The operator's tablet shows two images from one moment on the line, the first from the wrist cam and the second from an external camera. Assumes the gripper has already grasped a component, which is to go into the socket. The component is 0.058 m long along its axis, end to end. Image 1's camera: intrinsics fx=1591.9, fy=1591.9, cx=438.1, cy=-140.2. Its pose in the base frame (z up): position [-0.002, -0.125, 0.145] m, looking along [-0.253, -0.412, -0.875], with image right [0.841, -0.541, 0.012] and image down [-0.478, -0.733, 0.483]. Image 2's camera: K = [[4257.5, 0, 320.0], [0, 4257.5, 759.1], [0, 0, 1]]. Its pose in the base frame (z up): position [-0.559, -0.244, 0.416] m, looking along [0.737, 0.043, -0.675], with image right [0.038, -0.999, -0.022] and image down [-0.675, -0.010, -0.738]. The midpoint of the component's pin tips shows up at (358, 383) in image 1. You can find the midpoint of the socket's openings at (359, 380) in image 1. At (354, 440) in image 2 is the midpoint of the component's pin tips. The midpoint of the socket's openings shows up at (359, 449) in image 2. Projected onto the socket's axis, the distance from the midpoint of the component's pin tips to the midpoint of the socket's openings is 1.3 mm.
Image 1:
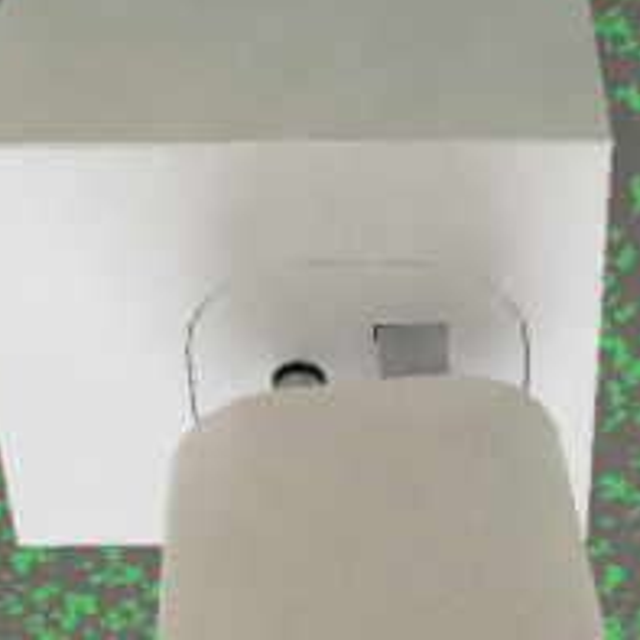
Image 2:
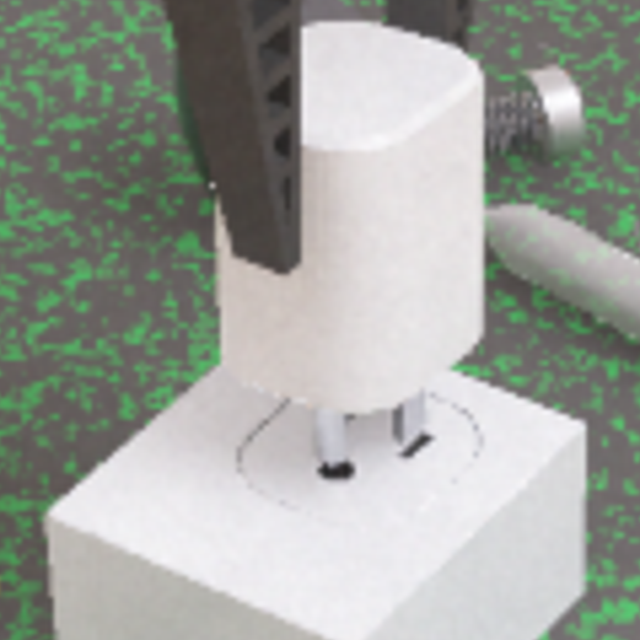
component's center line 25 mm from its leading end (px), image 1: (376, 599)
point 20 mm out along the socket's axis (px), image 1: (351, 557)
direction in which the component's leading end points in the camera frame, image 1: [-0.10, -0.42, 0.90]
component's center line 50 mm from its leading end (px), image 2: (346, 131)
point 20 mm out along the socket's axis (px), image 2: (357, 338)
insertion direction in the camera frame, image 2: [0.02, 0.74, 0.67]
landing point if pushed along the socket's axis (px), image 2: (354, 447)
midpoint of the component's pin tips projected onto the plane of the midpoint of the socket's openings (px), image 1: (359, 373)

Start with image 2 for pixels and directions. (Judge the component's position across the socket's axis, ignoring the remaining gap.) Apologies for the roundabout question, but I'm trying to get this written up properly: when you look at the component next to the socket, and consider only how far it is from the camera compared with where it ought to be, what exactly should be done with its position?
Move it closer to the camera

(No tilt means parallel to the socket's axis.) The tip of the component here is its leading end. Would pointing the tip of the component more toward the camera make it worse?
Yes

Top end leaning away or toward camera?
away

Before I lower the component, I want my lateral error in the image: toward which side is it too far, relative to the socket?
The left.
